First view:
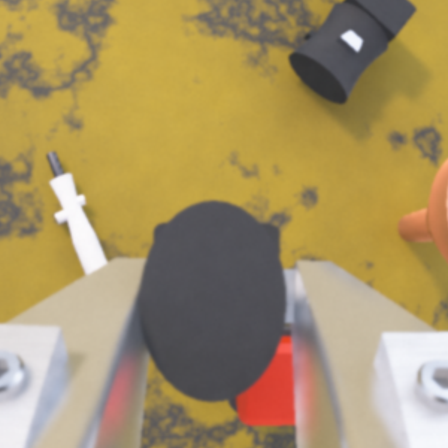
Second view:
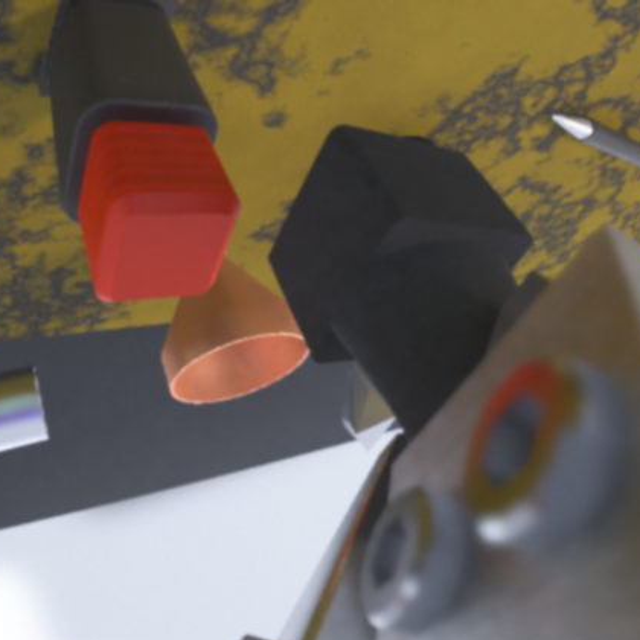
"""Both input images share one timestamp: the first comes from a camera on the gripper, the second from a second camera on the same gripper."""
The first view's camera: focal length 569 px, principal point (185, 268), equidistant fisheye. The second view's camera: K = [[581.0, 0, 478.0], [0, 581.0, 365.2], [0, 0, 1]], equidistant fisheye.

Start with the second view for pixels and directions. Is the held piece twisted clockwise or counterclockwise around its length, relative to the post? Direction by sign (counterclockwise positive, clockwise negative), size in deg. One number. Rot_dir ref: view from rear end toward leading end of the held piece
-1
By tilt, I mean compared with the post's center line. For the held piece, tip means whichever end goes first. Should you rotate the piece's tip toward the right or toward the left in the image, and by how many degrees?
Toward the left, 3°
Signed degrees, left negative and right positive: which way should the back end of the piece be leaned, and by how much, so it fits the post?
+3°
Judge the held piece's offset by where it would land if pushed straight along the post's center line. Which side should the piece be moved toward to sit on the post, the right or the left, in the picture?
left
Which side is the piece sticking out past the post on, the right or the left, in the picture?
right
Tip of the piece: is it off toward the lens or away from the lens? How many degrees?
Away from the lens, 2°
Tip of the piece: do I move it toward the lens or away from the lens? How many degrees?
Toward the lens, 2°
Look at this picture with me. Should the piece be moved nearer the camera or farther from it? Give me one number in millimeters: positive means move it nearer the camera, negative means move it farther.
+4.4 mm
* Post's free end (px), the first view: (280, 386)
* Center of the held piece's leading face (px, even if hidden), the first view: (216, 281)
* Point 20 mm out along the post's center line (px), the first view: (290, 404)
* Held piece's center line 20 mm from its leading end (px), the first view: (215, 287)
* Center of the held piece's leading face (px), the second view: (367, 205)
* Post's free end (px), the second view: (169, 258)
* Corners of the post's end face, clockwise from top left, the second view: (126, 215), (234, 214), (206, 294), (109, 302)
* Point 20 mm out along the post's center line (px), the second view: (214, 372)
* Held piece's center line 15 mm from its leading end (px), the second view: (414, 280)
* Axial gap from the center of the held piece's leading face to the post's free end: 5.8 mm
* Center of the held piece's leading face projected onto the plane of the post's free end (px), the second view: (349, 180)
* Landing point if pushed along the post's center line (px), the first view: (217, 281)
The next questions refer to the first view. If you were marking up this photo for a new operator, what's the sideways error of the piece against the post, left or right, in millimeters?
Left, 14.6 mm
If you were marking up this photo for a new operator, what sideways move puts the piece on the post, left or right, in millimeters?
Right, 14.6 mm
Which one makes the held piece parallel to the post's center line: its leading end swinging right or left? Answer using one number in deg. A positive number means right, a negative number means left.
0
